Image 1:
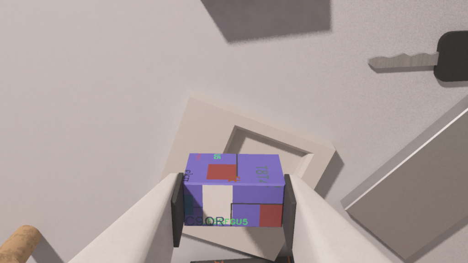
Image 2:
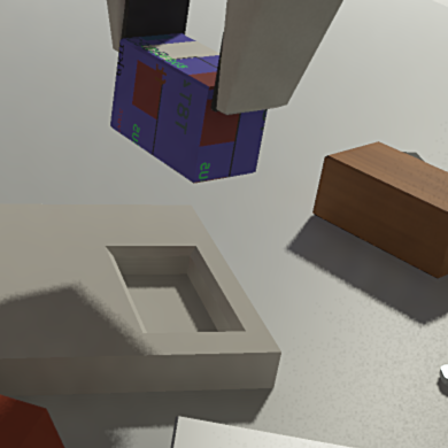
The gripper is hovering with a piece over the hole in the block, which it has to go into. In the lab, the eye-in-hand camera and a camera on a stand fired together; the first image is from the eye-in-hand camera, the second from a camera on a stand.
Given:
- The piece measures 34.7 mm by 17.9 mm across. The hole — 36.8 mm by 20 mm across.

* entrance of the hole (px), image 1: [265, 160]
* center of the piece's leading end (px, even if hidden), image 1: [233, 173]
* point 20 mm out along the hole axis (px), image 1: [268, 182]
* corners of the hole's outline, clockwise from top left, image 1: [237, 129], [309, 155], [291, 189], [221, 165]
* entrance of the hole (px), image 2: [171, 286]
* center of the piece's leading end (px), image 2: [180, 150]
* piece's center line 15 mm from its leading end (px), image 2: [189, 90]
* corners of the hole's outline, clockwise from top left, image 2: [113, 249], [191, 249], [235, 327], [149, 328]
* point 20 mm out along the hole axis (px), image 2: [183, 210]
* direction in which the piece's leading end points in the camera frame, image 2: [-0.10, 0.87, 0.48]
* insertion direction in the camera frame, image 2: [-0.10, 0.87, 0.48]
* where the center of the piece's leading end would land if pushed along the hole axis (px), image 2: [165, 251]
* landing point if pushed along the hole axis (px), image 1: [234, 143]
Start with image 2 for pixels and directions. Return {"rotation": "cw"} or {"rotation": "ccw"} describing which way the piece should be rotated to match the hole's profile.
{"rotation": "cw"}
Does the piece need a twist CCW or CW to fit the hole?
It needs a 20.5° twist CW.
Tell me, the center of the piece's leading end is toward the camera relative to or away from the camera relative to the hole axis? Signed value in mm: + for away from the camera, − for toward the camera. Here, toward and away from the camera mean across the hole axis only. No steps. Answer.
17.1
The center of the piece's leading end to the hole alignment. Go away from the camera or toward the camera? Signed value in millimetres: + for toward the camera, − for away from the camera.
17.1
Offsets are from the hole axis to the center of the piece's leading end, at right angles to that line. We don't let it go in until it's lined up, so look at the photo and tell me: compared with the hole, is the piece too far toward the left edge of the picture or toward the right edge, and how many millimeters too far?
Toward the left edge, 2.8 mm
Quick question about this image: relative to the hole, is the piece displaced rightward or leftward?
It's displaced leftward.
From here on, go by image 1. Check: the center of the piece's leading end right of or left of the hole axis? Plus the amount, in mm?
left, 14.1 mm
